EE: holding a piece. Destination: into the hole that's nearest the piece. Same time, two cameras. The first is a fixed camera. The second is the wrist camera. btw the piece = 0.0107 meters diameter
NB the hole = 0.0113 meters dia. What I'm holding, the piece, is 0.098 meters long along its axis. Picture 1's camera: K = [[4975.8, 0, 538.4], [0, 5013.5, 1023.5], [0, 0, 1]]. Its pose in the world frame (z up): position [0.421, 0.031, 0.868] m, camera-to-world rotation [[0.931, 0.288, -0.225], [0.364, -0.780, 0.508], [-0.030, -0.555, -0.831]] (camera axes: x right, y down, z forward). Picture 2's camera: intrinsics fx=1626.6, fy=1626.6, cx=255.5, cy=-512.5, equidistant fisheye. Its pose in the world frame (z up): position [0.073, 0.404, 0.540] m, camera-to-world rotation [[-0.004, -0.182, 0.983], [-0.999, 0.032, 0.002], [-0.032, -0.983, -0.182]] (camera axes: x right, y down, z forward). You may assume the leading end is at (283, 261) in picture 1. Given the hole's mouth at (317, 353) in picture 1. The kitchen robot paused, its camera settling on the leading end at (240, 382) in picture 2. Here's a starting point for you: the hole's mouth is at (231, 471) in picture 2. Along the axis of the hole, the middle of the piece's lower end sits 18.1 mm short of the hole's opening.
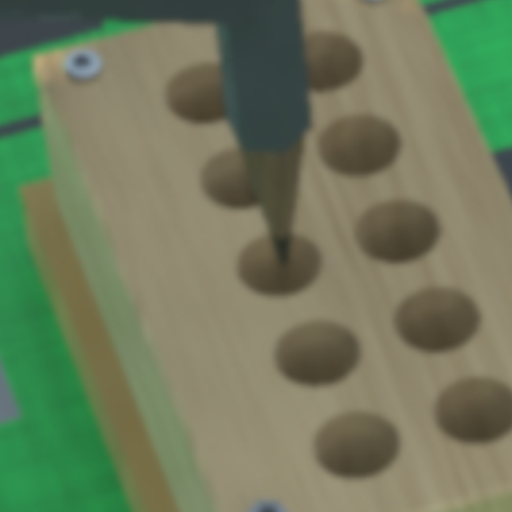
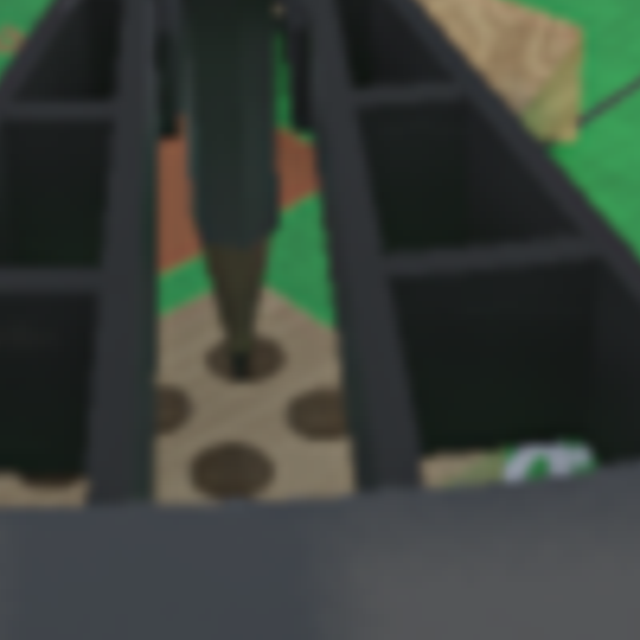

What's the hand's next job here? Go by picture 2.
Shift the piece 1.7 mm to the left and 2.5 mm away from the viewer. Then push it straight in.
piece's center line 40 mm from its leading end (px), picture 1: (259, 32)
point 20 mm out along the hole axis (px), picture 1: (306, 245)
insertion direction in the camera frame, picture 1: [0.03, 0.56, 0.83]
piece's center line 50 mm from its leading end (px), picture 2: (228, 30)
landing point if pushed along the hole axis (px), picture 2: (246, 484)
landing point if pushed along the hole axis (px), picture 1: (294, 358)
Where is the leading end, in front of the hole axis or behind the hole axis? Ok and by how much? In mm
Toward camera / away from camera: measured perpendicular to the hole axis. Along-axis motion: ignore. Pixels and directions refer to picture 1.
in front, 0.5 mm
